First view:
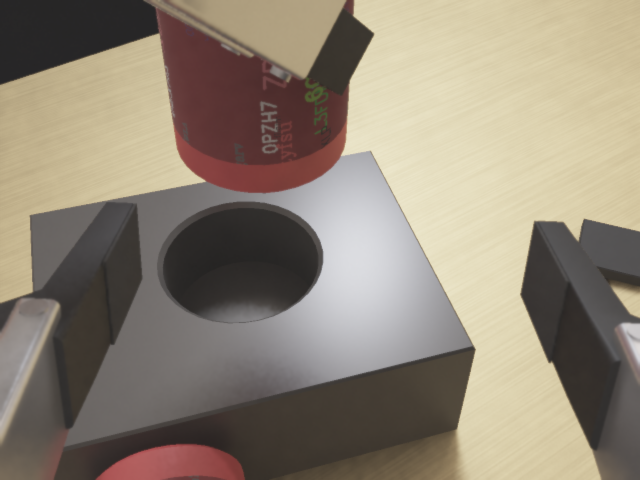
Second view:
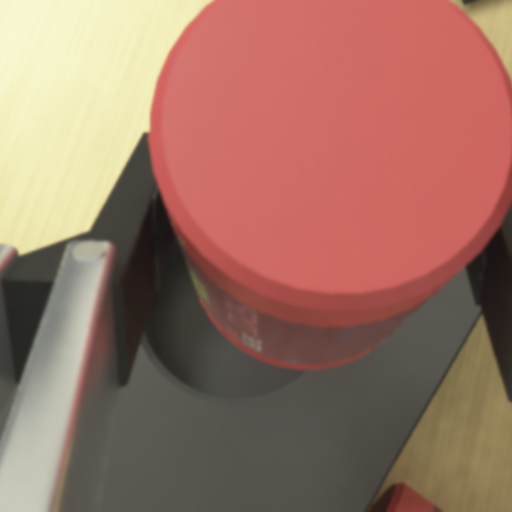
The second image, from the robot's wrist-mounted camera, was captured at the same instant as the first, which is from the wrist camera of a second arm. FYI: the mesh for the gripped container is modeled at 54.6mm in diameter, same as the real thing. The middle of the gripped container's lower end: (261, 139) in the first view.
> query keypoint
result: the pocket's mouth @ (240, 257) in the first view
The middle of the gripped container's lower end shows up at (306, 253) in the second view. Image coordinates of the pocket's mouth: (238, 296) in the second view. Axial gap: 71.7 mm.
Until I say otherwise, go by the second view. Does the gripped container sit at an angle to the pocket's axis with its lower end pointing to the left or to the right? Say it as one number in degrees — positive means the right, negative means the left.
-2

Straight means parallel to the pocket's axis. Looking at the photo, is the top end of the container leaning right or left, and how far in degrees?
Right, 2°
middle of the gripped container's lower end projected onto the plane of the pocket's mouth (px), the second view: (301, 303)
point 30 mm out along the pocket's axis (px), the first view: (234, 203)
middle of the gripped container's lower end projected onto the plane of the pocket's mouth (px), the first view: (272, 285)

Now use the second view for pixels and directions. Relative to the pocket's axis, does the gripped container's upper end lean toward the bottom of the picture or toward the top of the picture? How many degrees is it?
0 deg

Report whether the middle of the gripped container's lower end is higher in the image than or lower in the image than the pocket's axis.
lower
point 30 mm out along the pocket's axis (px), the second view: (233, 277)
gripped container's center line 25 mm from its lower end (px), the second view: (312, 226)

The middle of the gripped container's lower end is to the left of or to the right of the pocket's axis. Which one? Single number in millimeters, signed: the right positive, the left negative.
20

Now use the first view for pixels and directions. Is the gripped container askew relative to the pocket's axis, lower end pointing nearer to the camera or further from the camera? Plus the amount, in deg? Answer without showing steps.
1 deg further
